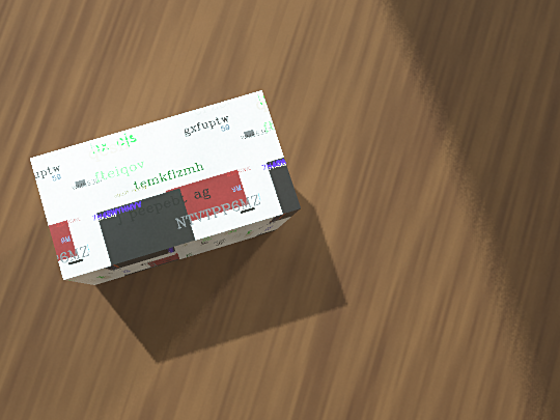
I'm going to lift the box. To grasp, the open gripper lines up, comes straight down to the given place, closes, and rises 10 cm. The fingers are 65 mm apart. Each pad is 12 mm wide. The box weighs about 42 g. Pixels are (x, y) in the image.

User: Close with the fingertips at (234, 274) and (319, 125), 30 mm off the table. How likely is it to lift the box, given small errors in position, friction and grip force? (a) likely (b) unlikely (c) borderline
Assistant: b
